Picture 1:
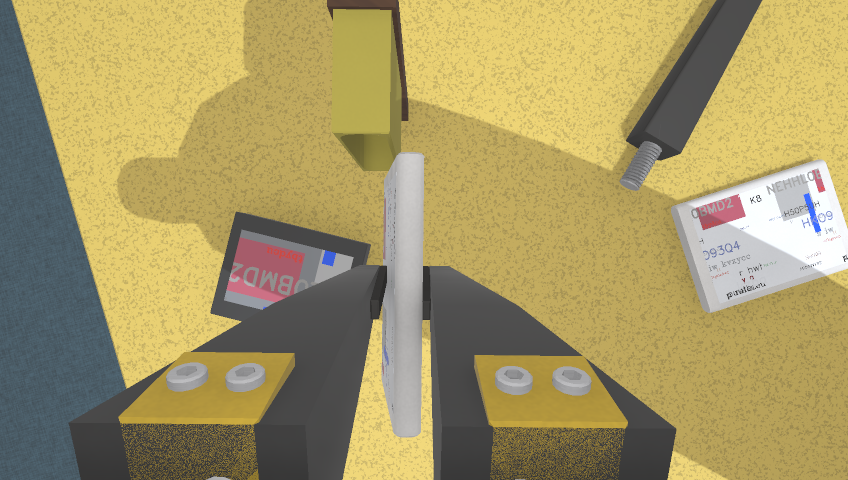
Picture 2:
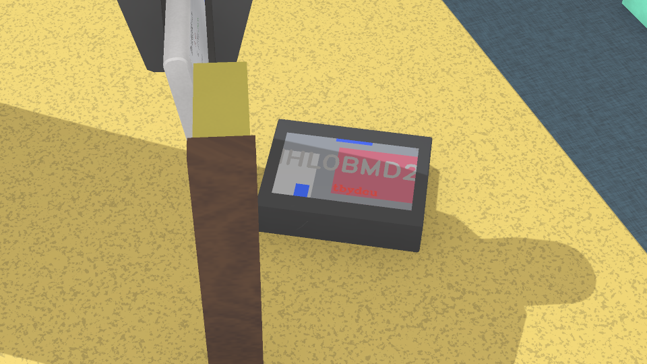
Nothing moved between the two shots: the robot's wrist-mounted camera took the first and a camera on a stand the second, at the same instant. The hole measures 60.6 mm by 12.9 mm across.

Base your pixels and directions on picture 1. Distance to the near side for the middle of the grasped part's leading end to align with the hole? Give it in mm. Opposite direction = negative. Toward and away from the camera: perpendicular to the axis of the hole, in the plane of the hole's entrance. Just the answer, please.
-2.9
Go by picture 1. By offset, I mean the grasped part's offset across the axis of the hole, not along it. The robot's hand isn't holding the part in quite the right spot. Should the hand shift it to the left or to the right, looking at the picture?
It should shift it to the left.
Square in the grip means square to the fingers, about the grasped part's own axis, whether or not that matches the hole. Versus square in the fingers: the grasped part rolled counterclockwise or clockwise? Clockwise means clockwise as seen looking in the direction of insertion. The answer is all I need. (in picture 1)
Clockwise
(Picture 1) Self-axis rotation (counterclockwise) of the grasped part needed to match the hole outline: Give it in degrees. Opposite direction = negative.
8.6
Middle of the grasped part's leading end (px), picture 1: (401, 168)
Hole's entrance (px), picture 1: (373, 156)
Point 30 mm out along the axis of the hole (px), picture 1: (372, 246)
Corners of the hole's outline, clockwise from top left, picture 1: (336, 134), (385, 134), (397, 170), (364, 170)
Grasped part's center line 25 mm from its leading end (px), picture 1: (400, 244)
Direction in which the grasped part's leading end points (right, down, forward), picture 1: [0.01, -1.00, 0.01]
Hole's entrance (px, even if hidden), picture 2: (225, 140)
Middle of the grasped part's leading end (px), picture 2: (194, 127)
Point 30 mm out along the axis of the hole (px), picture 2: (223, 77)
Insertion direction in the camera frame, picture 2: [0.08, 0.72, -0.69]
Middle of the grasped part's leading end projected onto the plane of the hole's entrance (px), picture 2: (194, 136)
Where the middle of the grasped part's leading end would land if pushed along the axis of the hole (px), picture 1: (401, 155)
